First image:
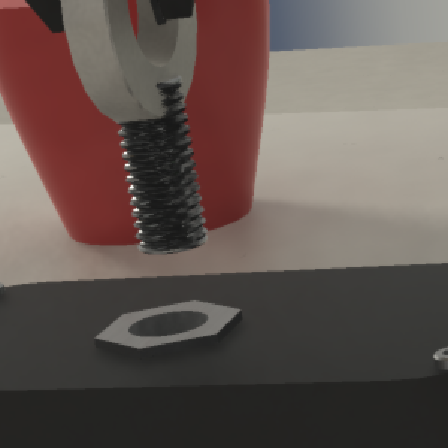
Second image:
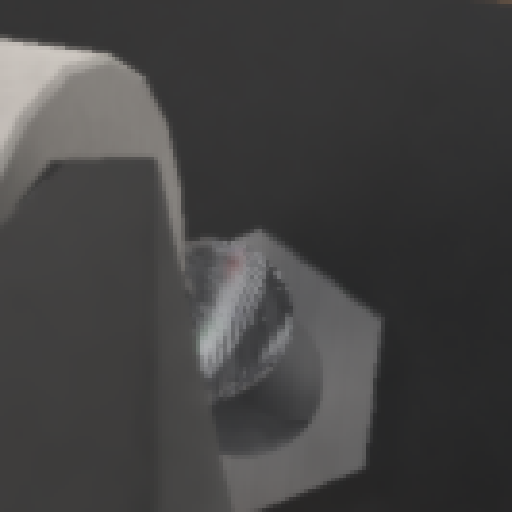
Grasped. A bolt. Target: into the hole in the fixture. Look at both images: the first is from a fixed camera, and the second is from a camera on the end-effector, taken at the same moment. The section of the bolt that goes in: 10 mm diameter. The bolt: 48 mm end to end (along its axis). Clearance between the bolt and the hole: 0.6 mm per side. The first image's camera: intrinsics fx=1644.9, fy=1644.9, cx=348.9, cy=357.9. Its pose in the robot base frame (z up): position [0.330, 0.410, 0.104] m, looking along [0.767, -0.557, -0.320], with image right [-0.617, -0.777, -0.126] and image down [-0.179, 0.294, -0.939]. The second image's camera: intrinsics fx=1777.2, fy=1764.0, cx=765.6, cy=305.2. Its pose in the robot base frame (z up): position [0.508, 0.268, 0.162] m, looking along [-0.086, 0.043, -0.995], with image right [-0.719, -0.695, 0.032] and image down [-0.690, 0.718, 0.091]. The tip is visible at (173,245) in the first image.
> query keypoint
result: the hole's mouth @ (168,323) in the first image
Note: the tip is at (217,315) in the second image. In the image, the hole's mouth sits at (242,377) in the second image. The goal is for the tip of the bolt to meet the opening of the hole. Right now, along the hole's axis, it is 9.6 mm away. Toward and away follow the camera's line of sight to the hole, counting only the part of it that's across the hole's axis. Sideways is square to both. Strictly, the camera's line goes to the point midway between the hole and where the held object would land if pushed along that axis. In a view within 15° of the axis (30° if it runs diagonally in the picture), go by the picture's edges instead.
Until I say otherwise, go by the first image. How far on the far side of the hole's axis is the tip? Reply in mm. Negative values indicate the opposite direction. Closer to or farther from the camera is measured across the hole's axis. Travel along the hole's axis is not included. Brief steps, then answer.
The first image: tip at (173,245), hole at (168,323)
The second image: tip at (217,315), hole at (242,377)
Let g be the gap along the axis, d the offset away from the first image's camera, and s the offset to the right in the first image
s ≈ 2.5 mm
In the first image it looks 10.6 mm out along the axis: 0.96 g + 0.28 d = 10.6
In the second image it looks -4.2 mm across the axis (down is positive): -0.98 d + 0.18 s = -4.2
Solving: g = 9.7 mm, d = 4.7 mm
So: +4.7

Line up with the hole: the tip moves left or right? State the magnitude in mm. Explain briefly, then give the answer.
Tip at (173,245), hole at (168,323)
Gap along the axis ≈ 9.6 mm
Pushed straight in, it lands at (184,311)
Its miss has a component of 18.1 px right
Scale that way ≈ 7.22 px/mm
Offset = 18.1 / 7.22 = 2.5 mm
So: Left, 2.5 mm
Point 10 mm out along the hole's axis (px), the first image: (156,253)
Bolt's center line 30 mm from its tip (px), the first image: (136,28)
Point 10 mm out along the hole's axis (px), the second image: (200,398)
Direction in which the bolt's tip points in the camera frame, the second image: [-0.03, -0.09, 1.00]
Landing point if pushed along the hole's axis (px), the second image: (256,301)

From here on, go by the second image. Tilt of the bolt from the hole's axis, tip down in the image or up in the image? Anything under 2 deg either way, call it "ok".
ok
